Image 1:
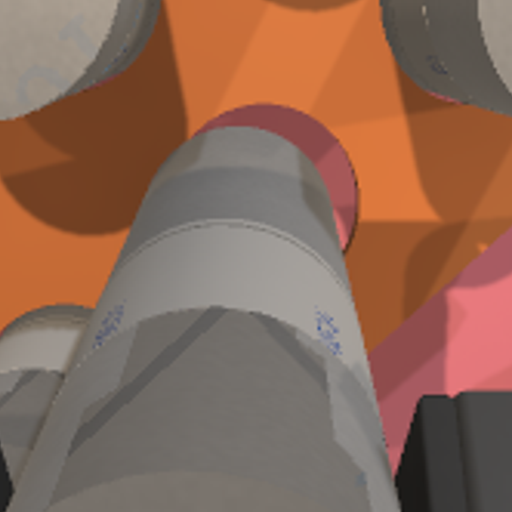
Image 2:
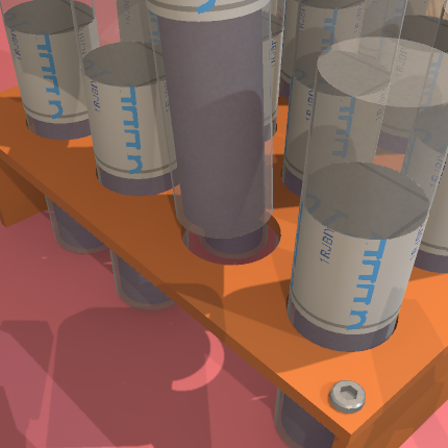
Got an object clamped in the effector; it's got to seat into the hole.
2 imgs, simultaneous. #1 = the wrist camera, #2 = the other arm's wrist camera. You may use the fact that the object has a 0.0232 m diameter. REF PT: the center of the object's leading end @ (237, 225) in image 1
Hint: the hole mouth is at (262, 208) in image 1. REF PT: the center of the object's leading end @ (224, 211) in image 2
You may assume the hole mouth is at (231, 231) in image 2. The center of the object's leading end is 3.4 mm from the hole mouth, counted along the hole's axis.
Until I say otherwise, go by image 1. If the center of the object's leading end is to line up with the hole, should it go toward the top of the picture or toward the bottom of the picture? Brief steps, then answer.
Tip at (237, 225), hole at (262, 208)
Gap along the axis ≈ 3.4 mm
Pushed straight in, it lands at (237, 221)
Its miss has a component of 13.0 px toward the bottom of the picture
Scale that way ≈ 8.35 px/mm
Offset = 13.0 / 8.35 = 1.6 mm
Answer: up
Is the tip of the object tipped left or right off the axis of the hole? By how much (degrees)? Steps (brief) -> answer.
Tip at (237, 225)
50 mm back along its center line: (224, 364)
If it were straight, that would be at (246, 320)
The difference has a component of 21.5 px left
At about 12.04 px/mm, that's 21.5 / 12.04 = 1.8 mm
Its back end leans asin(1.8 / 50) = 2° that way, so its tip points right
Answer: 2° right
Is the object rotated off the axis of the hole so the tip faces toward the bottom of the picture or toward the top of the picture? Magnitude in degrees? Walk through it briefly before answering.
Tip at (237, 225)
50 mm back along its center line: (224, 364)
If it were straight, that would be at (246, 320)
The difference has a component of 44.7 px toward the bottom of the picture
At about 11.9 px/mm, that's 44.7 / 11.9 = 3.8 mm
Its back end leans asin(3.8 / 50) = 4° that way, so its tip points toward the top of the picture
Answer: 4° up
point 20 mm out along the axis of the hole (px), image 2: (232, 159)
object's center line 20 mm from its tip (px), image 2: (219, 135)
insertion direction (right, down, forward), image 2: [-0.04, 0.69, 0.73]
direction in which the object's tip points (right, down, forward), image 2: [0.04, 0.71, 0.70]
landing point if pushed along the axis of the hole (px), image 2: (224, 223)
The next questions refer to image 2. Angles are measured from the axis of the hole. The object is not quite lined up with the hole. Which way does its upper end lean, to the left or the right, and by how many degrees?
To the left, 4°
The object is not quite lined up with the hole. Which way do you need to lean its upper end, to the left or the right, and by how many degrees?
To the right, 4°
